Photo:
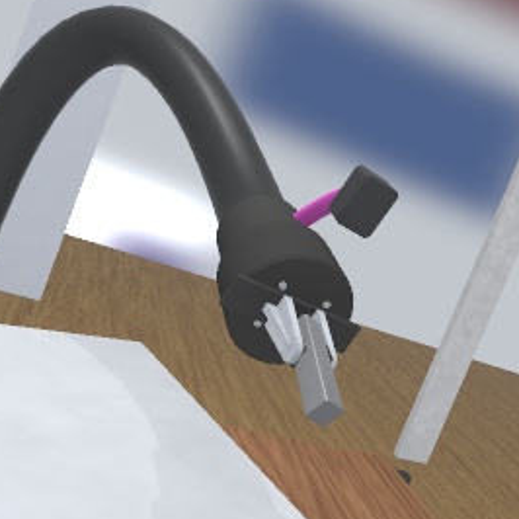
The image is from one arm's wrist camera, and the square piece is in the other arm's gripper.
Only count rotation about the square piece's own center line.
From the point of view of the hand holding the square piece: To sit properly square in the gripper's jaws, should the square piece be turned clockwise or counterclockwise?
Clockwise
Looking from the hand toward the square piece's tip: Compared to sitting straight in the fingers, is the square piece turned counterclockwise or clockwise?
Counterclockwise
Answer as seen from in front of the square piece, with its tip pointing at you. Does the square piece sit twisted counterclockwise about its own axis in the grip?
No
